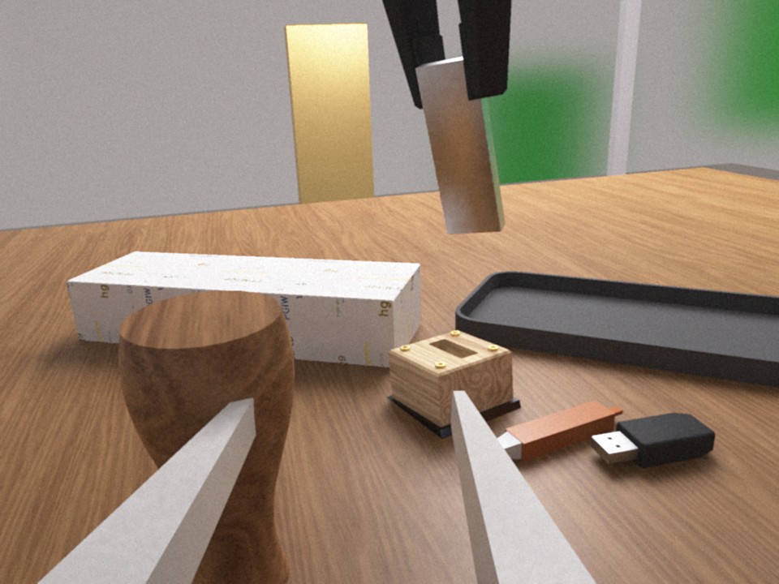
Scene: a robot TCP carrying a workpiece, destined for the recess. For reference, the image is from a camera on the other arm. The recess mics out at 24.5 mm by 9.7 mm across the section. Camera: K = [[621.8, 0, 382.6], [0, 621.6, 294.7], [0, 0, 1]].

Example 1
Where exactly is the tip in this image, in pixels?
(476, 229)
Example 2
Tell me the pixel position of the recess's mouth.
(452, 348)
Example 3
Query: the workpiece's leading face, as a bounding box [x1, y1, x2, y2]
[446, 224, 505, 234]
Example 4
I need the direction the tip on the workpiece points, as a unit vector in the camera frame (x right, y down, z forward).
[0.22, 0.88, 0.42]
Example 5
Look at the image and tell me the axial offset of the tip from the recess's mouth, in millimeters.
51.8
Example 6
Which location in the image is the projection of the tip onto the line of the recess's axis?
(445, 230)
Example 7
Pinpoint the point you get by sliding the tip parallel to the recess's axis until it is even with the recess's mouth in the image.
(481, 349)
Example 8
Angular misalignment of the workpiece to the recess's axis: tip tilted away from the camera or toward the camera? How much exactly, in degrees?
11 deg away
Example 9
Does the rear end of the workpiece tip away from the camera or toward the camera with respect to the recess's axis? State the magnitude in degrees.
11 deg toward
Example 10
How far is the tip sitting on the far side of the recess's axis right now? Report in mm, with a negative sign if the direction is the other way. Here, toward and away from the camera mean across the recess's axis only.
-2.5
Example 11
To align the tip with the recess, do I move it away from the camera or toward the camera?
Away
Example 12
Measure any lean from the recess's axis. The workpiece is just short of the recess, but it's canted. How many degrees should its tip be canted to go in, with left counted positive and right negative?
+7°
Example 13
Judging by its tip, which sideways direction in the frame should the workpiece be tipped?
Left
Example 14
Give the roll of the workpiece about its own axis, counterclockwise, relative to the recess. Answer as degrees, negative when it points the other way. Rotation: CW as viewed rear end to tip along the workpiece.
33
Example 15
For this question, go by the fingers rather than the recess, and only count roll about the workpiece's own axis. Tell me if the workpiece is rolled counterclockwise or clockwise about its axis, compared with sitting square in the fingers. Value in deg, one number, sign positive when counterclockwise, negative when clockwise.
27
